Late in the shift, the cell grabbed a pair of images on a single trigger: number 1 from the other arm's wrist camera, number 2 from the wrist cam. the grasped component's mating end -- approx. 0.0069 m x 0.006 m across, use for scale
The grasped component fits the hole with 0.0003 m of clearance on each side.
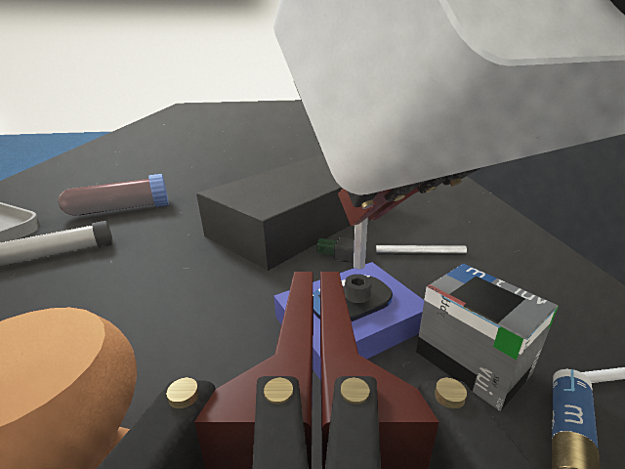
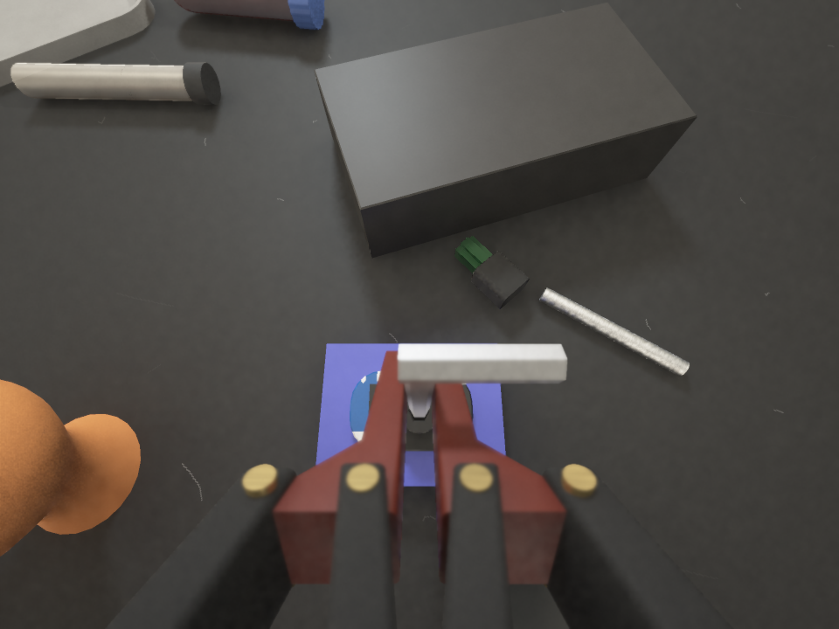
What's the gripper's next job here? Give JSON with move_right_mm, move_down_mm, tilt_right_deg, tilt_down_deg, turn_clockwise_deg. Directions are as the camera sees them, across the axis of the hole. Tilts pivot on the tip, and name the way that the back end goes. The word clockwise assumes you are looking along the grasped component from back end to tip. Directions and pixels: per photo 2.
{"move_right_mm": 0.0, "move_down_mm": -0.1, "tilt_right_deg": 0, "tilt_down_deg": 0, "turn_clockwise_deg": 0}
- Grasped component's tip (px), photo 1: (359, 266)
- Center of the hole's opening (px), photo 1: (358, 281)
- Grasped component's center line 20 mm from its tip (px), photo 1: (360, 233)
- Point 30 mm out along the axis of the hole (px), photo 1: (360, 233)
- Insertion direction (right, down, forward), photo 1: [0.02, 0.88, 0.47]
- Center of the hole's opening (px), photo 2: (419, 411)
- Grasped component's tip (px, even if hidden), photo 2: (419, 408)
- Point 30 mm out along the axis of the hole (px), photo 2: (419, 400)
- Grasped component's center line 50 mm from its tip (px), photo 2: (419, 382)
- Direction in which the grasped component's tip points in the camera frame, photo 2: [0.00, 0.34, 0.94]
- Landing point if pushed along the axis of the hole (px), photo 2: (419, 411)
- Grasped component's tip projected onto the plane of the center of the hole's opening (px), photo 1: (358, 281)
